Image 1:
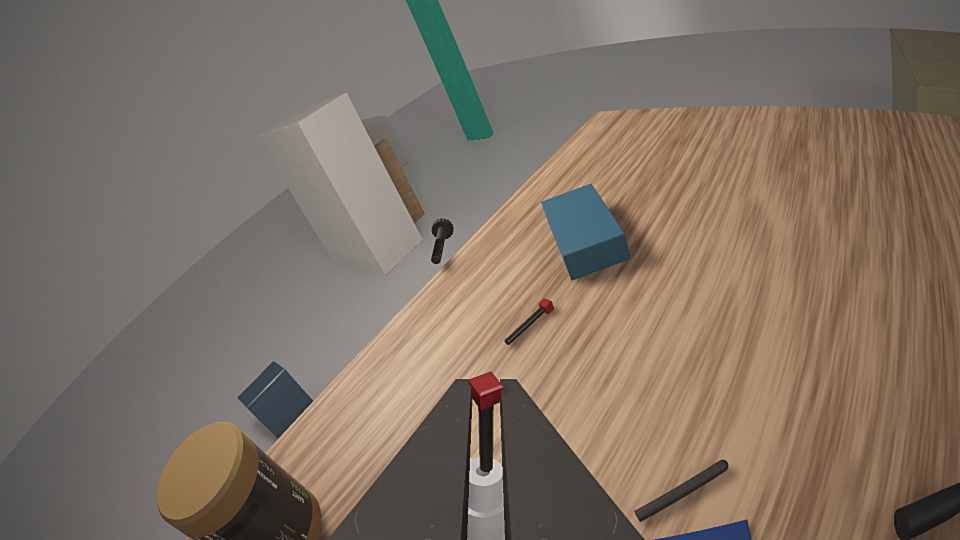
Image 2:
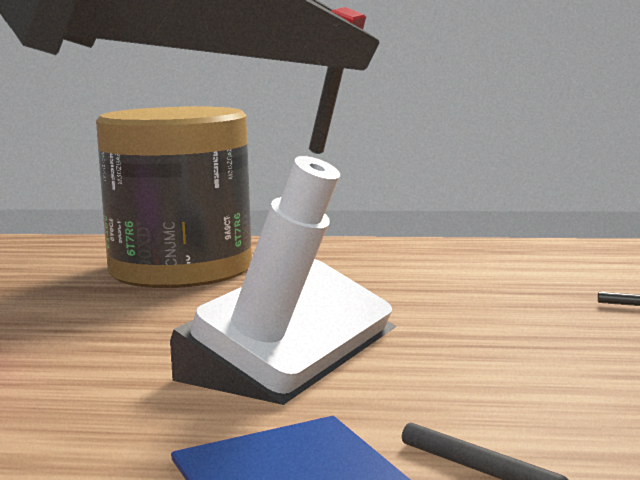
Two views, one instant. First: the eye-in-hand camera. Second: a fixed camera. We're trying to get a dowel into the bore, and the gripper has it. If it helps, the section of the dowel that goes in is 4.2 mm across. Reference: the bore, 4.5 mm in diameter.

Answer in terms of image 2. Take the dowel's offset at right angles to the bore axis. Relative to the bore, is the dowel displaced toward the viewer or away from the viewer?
Toward the viewer
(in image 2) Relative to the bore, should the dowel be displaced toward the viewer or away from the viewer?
Away from the viewer
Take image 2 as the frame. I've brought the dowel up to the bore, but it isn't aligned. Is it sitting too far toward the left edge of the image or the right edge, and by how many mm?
The left edge, 1.9 mm
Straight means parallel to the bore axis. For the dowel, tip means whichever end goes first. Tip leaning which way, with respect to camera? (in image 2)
Away from the camera.
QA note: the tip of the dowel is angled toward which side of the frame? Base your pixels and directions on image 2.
Right
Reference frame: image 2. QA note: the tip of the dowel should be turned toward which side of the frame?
Left
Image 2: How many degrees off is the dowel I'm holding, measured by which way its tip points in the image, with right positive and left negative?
6.4°
